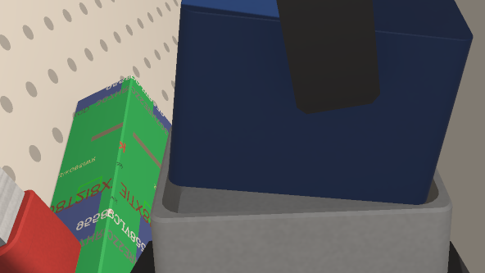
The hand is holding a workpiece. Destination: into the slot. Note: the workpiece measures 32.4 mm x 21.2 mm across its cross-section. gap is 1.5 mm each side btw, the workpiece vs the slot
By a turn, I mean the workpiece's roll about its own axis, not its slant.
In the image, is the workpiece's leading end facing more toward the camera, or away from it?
Away
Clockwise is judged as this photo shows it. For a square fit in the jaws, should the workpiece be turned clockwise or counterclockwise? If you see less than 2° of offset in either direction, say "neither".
neither
